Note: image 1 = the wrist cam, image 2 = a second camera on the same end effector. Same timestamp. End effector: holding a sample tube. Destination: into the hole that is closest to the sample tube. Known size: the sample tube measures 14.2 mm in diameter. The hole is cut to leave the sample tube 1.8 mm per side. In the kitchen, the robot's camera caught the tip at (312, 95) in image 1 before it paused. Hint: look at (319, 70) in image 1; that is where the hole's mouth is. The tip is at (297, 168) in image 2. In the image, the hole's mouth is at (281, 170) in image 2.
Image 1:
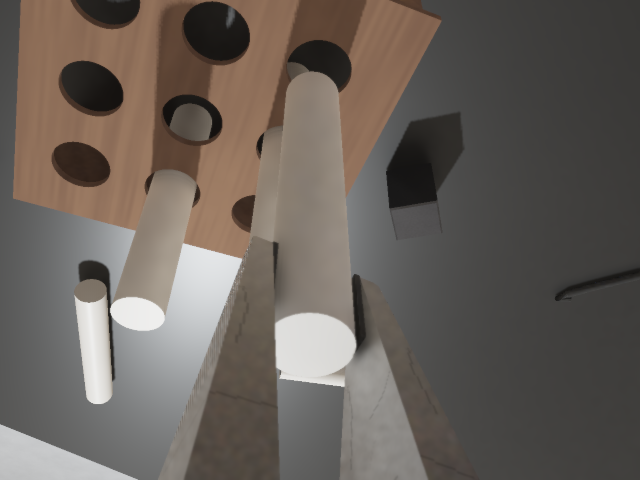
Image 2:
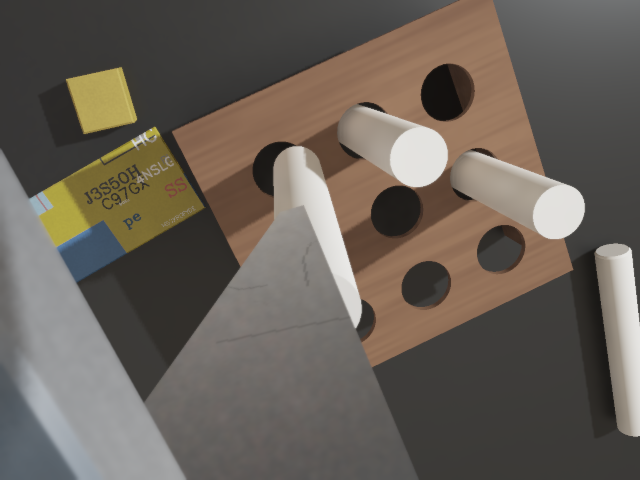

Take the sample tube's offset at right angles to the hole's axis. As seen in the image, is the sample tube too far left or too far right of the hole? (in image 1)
Too far left
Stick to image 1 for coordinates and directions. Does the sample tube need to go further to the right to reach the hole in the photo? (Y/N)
Y
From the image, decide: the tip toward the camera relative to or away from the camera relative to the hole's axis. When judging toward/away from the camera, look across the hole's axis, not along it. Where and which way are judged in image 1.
away
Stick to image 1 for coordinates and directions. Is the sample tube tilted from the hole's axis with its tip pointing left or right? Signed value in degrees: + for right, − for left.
-1
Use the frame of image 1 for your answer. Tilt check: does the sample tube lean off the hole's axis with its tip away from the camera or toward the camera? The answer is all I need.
away
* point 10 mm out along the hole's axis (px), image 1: (318, 90)
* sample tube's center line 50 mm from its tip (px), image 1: (311, 197)
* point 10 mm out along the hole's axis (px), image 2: (285, 176)
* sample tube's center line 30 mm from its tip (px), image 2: (301, 198)
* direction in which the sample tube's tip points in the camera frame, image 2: [-0.07, -0.36, 0.93]
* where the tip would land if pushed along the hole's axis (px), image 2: (294, 165)
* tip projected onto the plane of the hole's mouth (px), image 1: (312, 83)
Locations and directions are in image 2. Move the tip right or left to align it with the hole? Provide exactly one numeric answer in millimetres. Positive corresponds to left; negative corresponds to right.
4.0
